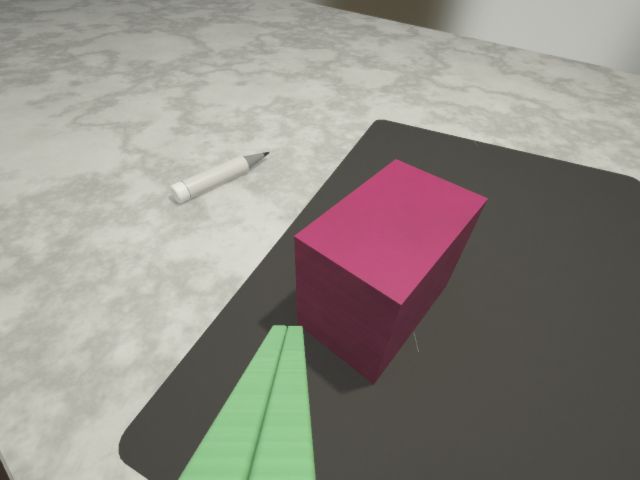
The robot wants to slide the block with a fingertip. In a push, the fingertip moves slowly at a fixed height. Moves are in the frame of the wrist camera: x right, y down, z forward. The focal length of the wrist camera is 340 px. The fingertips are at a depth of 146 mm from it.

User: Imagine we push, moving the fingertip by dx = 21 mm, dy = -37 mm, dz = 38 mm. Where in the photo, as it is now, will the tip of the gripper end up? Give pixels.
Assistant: (333, 251)

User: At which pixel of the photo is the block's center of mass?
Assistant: (385, 266)

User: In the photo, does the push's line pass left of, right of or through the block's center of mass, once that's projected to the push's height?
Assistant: Left of it

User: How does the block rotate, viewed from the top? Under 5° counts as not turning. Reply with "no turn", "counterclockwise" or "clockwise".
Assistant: clockwise

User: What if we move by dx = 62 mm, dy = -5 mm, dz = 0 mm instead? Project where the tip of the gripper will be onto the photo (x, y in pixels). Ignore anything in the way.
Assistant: (432, 328)

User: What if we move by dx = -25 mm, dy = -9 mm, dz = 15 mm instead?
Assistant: (237, 312)

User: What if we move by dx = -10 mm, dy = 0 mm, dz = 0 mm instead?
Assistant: (265, 340)

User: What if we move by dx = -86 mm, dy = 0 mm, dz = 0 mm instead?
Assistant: (86, 340)
